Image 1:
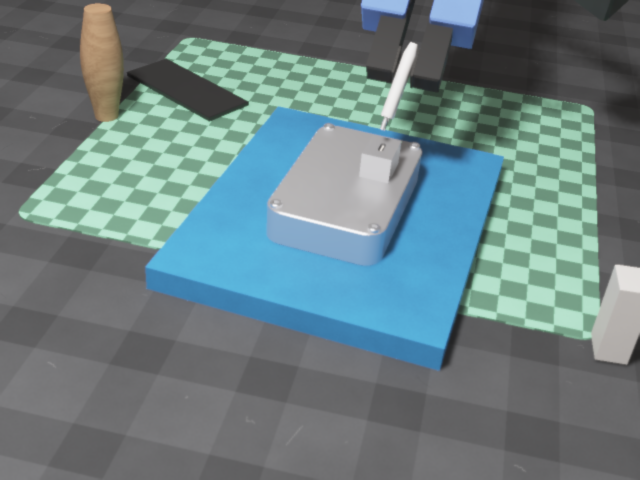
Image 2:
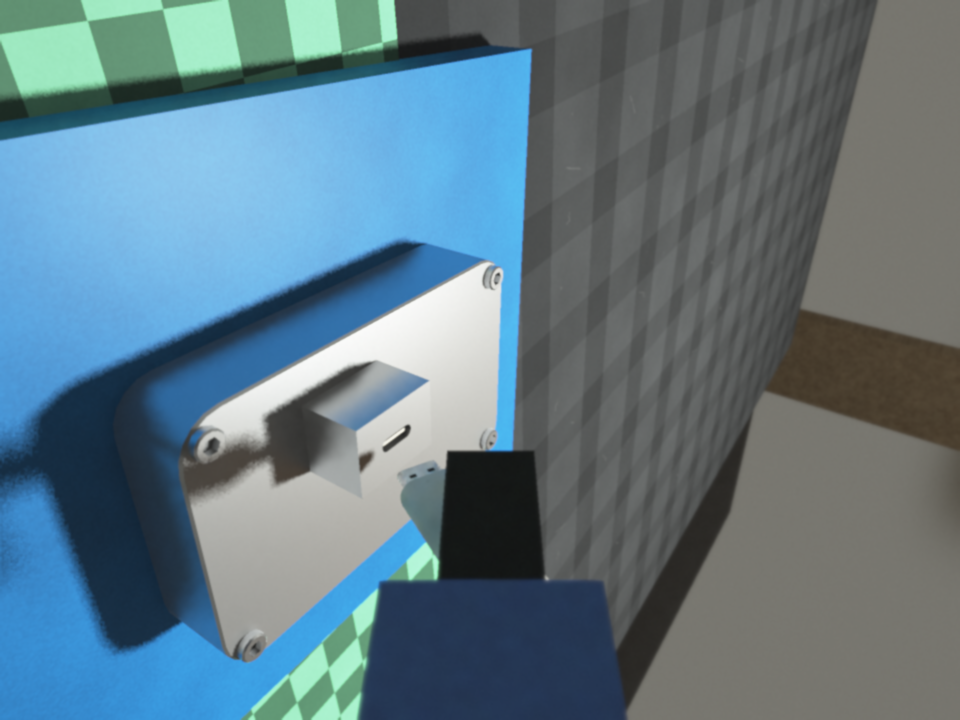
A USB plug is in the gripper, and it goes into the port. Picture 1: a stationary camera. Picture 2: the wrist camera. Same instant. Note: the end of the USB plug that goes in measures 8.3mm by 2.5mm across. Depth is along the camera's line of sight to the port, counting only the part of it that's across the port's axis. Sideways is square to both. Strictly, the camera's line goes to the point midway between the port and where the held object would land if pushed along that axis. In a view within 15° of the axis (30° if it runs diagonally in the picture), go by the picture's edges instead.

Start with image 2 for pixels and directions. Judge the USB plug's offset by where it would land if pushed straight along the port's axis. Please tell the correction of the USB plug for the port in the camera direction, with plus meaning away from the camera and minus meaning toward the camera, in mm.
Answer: +1 mm
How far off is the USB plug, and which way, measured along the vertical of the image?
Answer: 4 mm toward the bottom
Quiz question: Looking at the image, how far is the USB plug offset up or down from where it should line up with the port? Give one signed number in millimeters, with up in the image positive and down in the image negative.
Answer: -4 mm
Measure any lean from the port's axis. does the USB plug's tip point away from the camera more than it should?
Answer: yes
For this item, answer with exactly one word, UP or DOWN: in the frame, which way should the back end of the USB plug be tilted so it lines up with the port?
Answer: UP
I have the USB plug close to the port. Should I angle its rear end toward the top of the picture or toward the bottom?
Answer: Top
